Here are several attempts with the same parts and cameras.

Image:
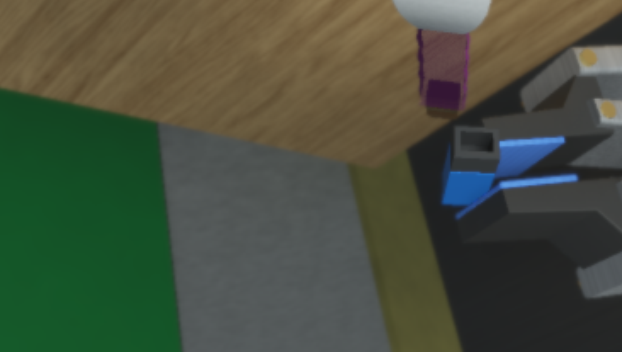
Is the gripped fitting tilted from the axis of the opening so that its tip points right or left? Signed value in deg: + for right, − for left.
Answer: +5.1

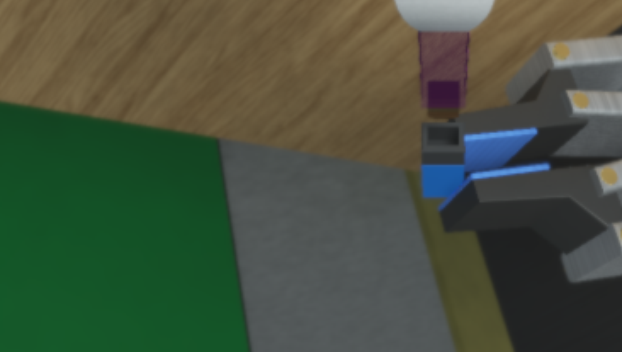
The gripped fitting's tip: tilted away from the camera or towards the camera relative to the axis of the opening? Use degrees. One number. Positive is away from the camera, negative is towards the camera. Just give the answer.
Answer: 0.0
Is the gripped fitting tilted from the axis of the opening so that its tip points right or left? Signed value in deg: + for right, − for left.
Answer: 0.0

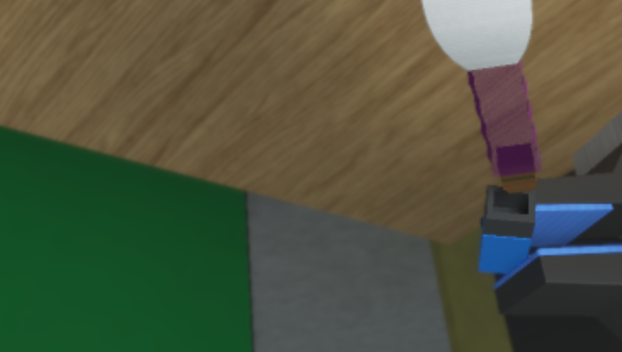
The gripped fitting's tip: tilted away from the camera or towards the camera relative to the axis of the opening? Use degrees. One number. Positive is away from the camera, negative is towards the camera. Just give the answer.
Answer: -8.5
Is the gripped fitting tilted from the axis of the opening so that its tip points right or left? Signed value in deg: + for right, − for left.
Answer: +14.9
